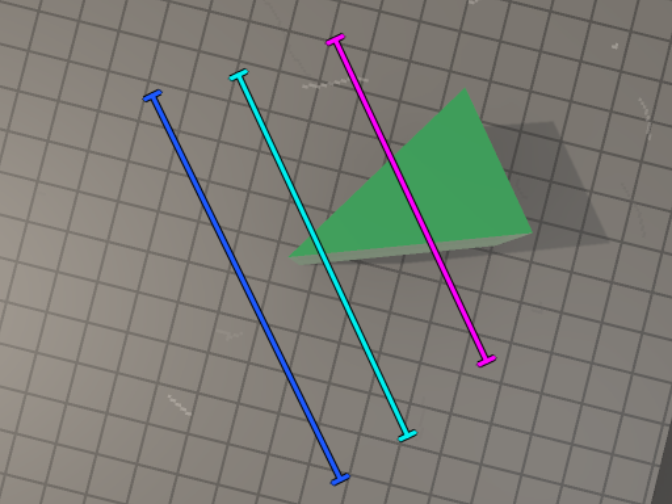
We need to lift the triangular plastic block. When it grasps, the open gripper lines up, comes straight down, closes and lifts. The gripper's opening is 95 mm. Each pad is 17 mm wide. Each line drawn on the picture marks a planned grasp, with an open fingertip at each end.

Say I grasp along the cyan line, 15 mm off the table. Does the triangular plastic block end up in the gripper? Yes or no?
Yes
